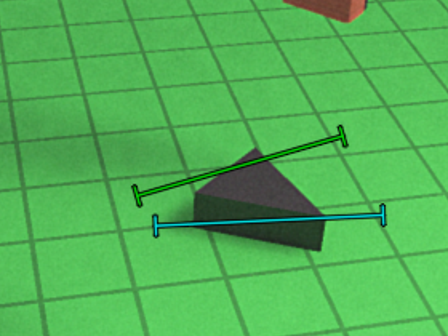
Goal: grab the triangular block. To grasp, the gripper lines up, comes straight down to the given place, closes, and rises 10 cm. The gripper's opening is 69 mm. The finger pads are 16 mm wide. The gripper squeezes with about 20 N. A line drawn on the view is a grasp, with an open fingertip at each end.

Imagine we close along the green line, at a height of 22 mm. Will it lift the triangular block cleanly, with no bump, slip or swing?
No.
